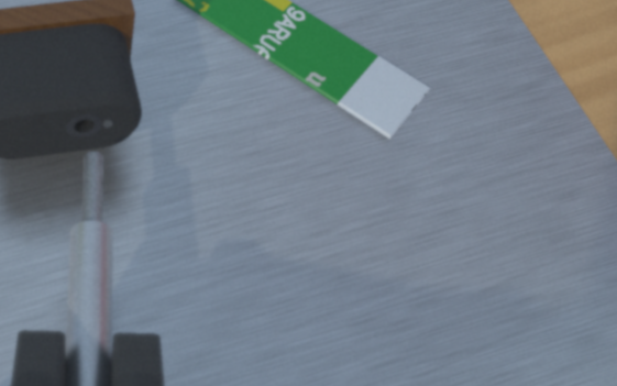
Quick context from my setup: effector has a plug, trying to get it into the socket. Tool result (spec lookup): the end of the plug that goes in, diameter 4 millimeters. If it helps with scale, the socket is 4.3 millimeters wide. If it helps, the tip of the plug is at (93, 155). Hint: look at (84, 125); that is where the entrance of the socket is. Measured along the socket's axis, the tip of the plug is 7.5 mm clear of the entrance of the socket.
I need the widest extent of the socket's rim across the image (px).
21

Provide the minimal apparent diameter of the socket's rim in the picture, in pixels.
13

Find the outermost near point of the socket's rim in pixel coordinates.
(82, 119)

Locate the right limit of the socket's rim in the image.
(94, 123)

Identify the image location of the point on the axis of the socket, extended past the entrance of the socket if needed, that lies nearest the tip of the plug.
(90, 156)

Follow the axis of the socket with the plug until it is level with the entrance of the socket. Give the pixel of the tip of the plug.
(87, 124)

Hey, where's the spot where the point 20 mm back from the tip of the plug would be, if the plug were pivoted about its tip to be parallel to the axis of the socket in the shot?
(111, 243)

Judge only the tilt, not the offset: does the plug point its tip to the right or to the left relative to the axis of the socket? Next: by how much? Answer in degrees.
10.3° right

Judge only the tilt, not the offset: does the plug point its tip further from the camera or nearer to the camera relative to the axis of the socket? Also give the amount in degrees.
5.4° further

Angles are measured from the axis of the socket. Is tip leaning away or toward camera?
away
